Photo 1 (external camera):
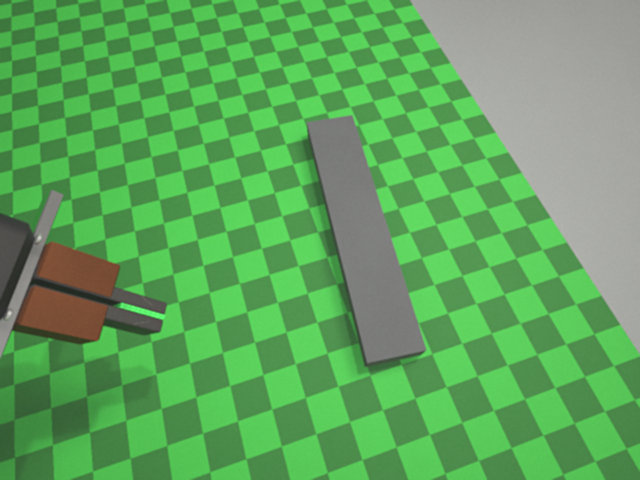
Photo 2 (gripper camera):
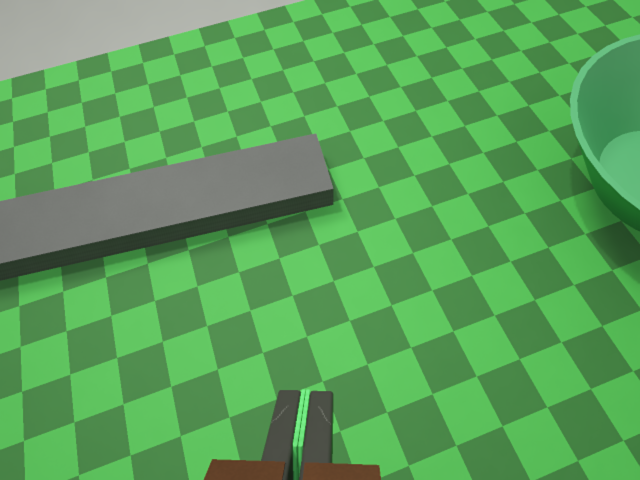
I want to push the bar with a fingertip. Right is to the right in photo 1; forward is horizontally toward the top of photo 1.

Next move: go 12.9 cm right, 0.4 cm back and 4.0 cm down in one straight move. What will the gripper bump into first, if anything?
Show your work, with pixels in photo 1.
Path of the gripper's tip: (156, 319) to (380, 343)
Height above the table: 7.6 cm to 3.6 cm
Nothing is in the way.
Answer: Nothing
